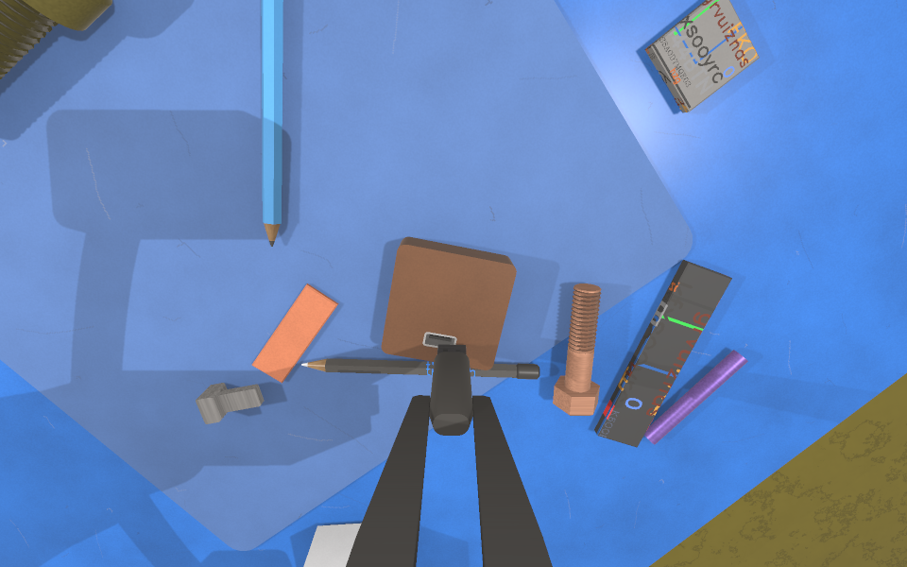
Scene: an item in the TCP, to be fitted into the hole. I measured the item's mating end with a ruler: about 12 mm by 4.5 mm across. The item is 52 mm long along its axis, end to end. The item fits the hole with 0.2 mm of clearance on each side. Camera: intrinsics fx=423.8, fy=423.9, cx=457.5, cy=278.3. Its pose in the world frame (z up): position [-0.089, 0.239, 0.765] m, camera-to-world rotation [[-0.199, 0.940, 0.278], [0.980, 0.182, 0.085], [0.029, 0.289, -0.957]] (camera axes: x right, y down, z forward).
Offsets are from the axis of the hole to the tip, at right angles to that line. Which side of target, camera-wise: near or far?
Far.
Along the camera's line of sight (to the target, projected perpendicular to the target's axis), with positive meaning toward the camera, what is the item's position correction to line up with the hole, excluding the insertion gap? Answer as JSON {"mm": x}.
{"mm": 3.2}
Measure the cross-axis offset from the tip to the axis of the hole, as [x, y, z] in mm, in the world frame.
[-2.1, -5.7, 0.0]
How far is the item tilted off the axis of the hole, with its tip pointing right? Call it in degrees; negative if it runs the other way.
1
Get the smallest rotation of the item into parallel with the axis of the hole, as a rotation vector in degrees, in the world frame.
[-1, 0, 0]
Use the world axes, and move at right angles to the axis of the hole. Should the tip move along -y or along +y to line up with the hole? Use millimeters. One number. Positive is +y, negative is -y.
-5.7
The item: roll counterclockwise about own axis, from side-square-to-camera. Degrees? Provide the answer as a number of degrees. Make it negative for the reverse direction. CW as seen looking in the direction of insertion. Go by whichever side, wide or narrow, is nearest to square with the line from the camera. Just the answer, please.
0
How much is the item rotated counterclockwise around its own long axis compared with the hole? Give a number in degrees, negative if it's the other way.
11
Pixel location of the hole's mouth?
x=439, y=341
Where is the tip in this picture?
x=451, y=349
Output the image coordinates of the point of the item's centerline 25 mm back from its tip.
x=451, y=379
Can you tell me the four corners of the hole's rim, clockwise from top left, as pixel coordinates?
x=426, y=333, x=455, y=338, x=452, y=348, x=424, y=343
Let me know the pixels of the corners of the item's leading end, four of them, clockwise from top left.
x=437, y=344, x=465, y=344, x=465, y=354, x=437, y=353
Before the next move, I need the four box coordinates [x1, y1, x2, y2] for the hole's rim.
[424, 333, 455, 348]
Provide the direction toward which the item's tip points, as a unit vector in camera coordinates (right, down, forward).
[-0.01, -0.29, 0.96]
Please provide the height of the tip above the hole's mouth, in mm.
1.3
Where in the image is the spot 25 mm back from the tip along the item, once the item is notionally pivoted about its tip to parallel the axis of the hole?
x=452, y=379
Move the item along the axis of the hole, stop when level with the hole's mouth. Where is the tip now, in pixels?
x=451, y=347
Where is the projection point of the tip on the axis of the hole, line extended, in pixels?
x=439, y=342
